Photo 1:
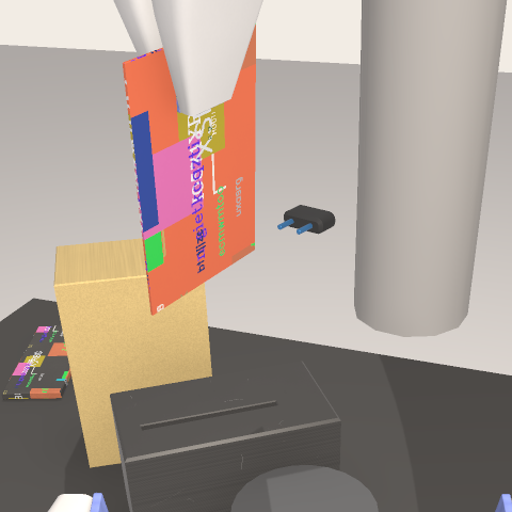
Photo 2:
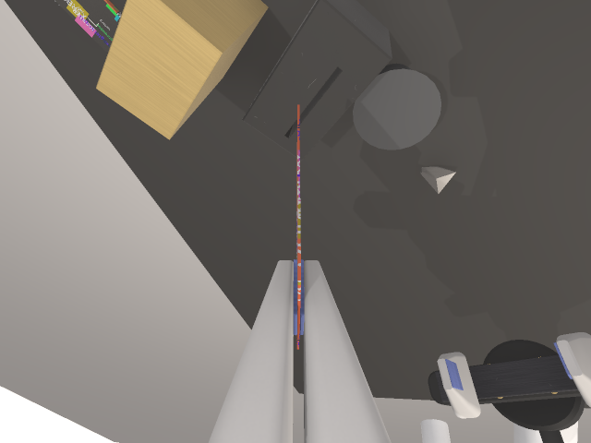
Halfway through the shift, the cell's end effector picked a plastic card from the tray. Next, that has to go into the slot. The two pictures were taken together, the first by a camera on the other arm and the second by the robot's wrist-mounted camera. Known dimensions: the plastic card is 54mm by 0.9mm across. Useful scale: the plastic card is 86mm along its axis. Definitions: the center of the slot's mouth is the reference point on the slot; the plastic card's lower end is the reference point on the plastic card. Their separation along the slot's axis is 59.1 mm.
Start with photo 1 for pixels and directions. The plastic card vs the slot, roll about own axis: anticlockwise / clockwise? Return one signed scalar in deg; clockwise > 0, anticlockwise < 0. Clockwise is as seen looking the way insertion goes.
-34
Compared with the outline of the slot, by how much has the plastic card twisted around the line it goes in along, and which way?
Anticlockwise, 34°.
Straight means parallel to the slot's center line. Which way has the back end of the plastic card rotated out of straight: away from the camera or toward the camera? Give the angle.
Toward the camera, 12°
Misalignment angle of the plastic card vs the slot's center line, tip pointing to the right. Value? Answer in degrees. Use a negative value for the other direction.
-1
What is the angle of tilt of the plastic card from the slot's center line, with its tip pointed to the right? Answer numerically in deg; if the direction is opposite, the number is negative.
-1
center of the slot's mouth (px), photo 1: (210, 414)
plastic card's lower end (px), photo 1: (205, 280)
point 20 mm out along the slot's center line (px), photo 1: (206, 373)
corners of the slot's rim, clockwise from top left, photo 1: (140, 425), (275, 400), (277, 404), (142, 429)
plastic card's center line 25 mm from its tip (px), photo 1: (202, 221)
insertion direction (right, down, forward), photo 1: [0.01, 0.83, 0.56]
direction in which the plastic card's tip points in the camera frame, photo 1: [-0.04, 0.71, 0.71]
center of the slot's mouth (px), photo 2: (310, 106)
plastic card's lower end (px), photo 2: (297, 154)
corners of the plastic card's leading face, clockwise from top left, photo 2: (297, 107), (299, 107), (298, 190), (296, 190)
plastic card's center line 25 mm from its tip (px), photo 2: (298, 190)
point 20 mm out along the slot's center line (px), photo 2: (306, 120)
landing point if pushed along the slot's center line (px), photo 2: (313, 103)
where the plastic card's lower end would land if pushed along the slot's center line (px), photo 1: (216, 413)
